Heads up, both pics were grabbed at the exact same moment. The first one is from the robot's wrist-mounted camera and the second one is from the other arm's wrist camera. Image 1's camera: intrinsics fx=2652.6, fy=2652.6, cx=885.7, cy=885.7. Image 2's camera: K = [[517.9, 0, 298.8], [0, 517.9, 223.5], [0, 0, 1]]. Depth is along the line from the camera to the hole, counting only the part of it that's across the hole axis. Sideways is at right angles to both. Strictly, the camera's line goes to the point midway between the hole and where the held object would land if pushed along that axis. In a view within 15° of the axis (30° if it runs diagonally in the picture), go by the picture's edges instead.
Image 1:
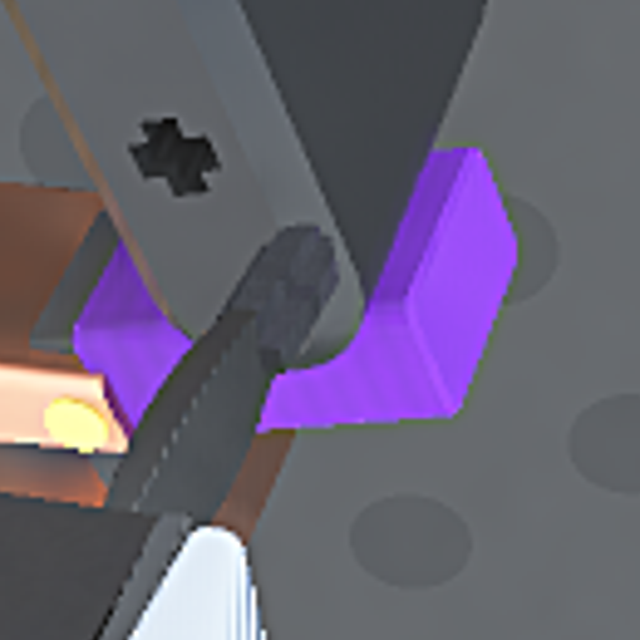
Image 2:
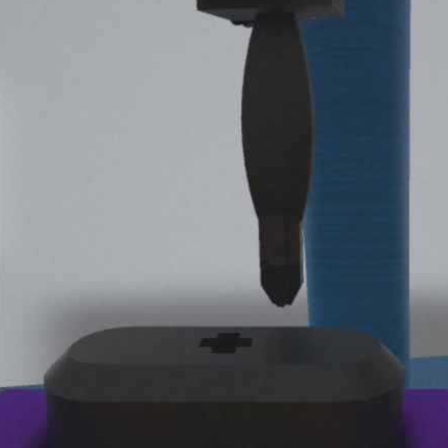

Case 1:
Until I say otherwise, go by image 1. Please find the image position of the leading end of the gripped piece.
[315, 239]
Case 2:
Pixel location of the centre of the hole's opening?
[175, 157]
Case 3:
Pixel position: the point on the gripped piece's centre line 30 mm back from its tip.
[120, 565]
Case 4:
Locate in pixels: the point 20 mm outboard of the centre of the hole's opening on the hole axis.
[72, 363]
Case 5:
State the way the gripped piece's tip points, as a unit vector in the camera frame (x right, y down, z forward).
[0.22, -0.75, 0.62]
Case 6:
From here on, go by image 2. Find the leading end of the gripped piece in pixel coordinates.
[282, 303]
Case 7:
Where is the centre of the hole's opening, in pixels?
[226, 342]
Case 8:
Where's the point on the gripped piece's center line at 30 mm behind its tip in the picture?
[276, 36]
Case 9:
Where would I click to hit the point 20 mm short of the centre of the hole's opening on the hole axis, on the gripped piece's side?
[221, 151]
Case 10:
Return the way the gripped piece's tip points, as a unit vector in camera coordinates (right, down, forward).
[0.01, 0.96, 0.28]
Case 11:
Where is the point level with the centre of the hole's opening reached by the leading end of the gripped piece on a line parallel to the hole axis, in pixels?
[282, 317]
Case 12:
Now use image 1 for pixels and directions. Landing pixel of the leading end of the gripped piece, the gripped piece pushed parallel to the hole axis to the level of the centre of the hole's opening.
[322, 222]
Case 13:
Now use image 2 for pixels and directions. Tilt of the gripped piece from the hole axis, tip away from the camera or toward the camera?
Away
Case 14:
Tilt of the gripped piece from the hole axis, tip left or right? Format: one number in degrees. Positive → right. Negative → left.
1
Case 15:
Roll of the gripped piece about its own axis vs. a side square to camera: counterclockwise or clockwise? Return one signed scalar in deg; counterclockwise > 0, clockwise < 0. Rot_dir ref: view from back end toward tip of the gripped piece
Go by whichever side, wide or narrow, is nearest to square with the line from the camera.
-14
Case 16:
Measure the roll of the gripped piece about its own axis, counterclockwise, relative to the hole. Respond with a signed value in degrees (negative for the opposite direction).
-11
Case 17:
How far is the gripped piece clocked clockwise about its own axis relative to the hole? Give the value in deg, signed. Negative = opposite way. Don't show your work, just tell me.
11
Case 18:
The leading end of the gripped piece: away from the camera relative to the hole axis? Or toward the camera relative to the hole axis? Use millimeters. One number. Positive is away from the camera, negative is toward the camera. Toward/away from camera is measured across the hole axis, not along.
7.1
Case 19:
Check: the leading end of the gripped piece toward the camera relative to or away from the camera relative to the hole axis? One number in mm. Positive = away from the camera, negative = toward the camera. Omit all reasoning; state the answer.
7.1
